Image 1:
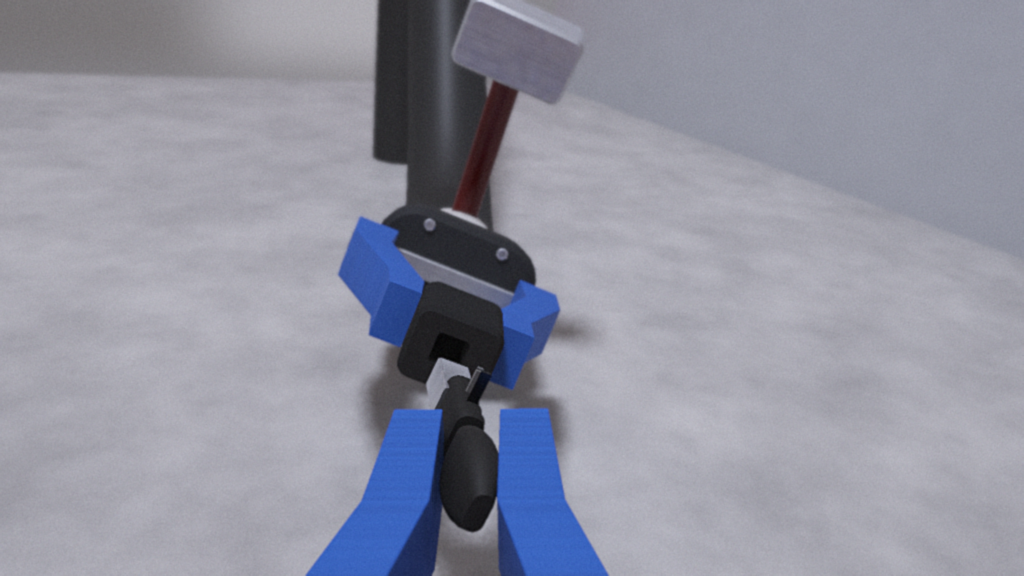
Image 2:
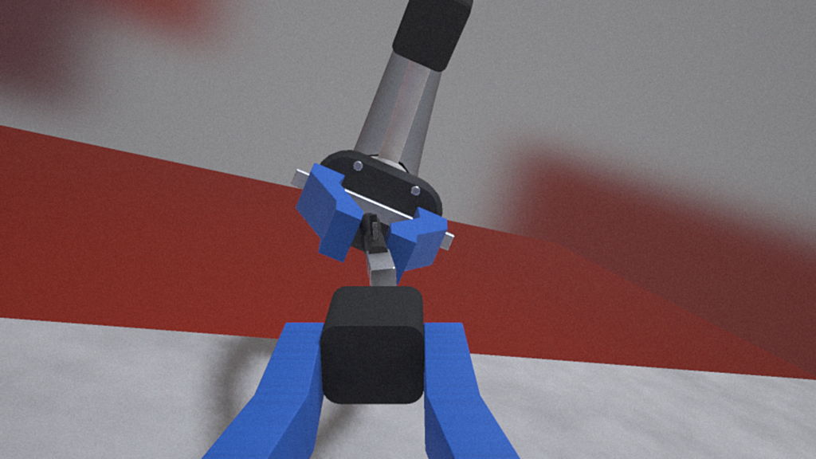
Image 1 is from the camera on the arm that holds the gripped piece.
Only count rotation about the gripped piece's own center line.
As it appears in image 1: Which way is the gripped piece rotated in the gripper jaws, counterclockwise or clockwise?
clockwise

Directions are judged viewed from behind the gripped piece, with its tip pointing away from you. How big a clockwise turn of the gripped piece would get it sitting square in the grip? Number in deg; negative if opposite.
-27

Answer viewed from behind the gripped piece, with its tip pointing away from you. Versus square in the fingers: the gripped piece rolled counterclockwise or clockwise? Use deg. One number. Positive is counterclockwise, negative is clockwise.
-27

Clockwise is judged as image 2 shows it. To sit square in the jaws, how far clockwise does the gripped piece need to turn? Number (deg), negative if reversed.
27

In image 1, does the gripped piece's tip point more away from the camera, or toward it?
away
